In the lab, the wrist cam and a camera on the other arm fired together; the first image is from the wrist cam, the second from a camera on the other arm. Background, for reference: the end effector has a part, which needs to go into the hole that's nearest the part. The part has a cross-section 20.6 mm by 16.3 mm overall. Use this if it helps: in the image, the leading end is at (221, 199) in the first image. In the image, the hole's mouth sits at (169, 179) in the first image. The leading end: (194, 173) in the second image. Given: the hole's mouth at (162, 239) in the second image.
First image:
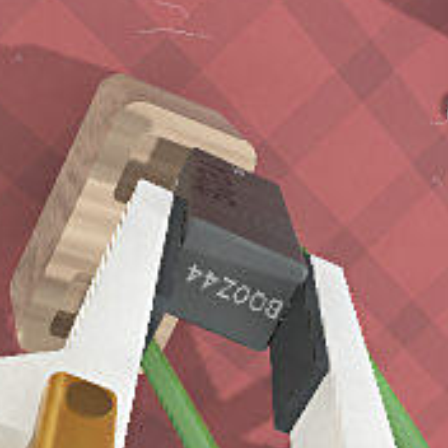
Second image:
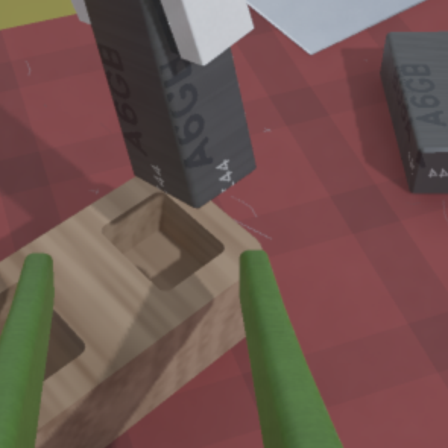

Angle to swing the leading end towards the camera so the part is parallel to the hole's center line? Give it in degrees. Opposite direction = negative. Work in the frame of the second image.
-13
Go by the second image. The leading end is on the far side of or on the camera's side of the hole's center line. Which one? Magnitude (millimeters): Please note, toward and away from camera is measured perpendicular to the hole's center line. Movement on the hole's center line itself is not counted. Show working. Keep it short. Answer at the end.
The second image: leading end at (194, 173), hole at (162, 239)
The first image: leading end at (221, 199), hole at (169, 179)
Let g be the gap along the axis, d the offset away from the second image's camera, and s the offset to the right in the second image
s ≈ 6.8 mm
In the second image it looks 12.5 mm out along the axis: 0.63 g + 0.78 d - 0.02 s = 12.5
In the first image it looks 9.2 mm out along the axis: 0.45 g - 0.89 d + 0.09 s = 9.2
Solving: g = 19.7 mm, d = 0.3 mm
=> 0.3 mm to the far side
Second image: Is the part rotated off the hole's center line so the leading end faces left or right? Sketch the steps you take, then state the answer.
Leading end at (194, 173)
30 mm back along its center line: (160, 39)
If it were straight, that would be at (195, 57)
The difference has a component of 33.8 px left
At about 5.56 px/mm, that's 33.8 / 5.56 = 6.1 mm
Its tail end leans asin(6.1 / 30) = 12° that way, so its leading end points right
=> right
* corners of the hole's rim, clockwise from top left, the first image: (142, 129), (227, 161), (194, 226), (109, 199)
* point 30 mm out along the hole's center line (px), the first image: (207, 237)
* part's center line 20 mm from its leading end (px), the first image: (223, 232)
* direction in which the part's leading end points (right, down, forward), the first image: [-0.08, -0.26, 0.96]
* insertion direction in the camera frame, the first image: [-0.35, -0.36, 0.86]
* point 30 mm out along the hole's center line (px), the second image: (159, 137)
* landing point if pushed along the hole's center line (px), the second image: (194, 237)
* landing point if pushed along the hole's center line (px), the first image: (195, 165)
